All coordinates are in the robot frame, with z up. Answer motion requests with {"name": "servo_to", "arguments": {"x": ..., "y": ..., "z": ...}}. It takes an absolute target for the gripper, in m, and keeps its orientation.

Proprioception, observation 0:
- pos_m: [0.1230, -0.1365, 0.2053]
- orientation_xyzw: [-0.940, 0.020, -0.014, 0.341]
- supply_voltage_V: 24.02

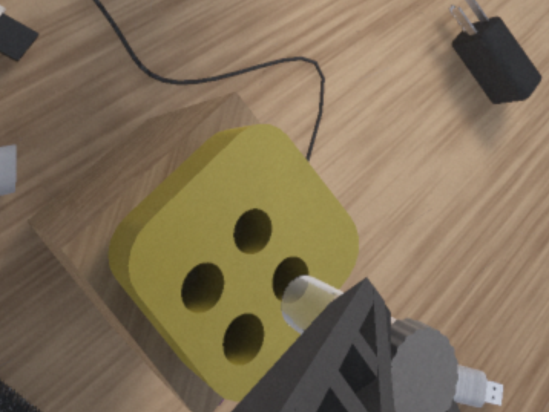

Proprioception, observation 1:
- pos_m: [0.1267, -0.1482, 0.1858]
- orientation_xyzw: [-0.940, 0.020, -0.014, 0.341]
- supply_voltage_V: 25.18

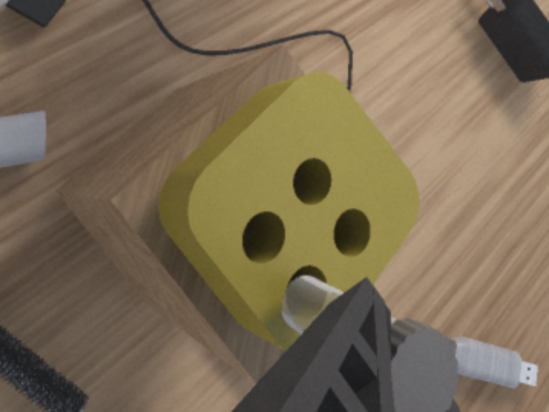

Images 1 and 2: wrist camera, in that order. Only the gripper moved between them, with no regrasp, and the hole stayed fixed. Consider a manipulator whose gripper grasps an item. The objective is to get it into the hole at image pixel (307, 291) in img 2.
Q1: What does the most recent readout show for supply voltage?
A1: 25.18 V
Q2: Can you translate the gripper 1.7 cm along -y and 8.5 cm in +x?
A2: {"name": "servo_to", "arguments": {"x": 0.2117, "y": -0.1652, "z": 0.1858}}
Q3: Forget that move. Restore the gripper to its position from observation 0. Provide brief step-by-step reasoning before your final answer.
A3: Now at [0.1267, -0.1482, 0.1858]
Move by [-0.0037, 0.0117, 0.0195]
x: 0.1267 - 0.0037 = 0.1230
y: -0.1482 + 0.0117 = -0.1365
z: 0.1858 + 0.0195 = 0.2053
Answer: {"name": "servo_to", "arguments": {"x": 0.1230, "y": -0.1365, "z": 0.2053}}
